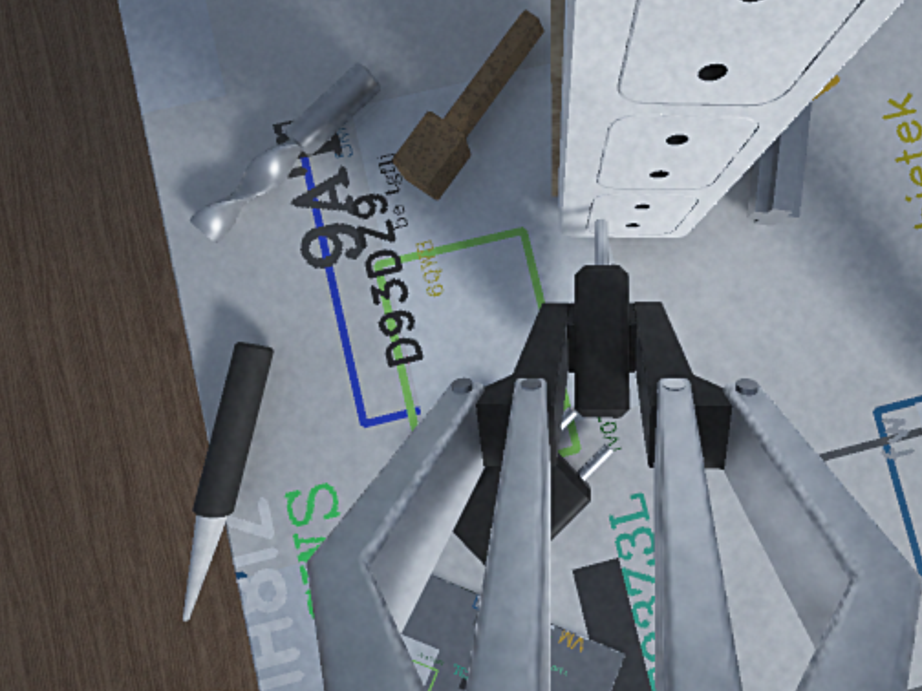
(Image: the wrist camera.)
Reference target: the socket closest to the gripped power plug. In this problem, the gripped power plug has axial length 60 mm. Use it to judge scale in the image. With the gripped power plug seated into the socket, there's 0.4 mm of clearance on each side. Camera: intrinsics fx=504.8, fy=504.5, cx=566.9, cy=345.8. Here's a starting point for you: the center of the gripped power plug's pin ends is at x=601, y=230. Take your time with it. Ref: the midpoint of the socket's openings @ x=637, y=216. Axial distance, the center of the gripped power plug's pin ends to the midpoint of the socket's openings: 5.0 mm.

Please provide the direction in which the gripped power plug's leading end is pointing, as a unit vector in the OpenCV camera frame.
[0.01, -0.99, 0.11]
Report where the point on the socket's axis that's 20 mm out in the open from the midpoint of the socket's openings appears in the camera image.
x=637, y=276
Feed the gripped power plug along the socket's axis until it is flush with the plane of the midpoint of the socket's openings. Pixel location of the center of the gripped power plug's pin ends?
x=601, y=215
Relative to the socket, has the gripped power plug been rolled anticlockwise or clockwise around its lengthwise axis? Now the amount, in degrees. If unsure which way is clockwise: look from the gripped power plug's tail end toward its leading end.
6 degrees anticlockwise
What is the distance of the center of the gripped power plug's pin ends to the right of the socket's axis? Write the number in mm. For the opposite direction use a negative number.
-11.7
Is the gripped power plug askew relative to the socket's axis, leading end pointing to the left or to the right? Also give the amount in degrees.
0 degrees
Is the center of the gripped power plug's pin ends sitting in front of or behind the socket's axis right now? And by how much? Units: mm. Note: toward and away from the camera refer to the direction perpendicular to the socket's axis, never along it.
2.1 mm in front
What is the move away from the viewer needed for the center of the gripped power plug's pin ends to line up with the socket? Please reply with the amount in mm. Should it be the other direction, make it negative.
+2.1
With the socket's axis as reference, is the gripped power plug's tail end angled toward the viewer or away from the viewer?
Toward
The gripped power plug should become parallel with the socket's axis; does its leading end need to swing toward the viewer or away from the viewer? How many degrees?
2 degrees toward
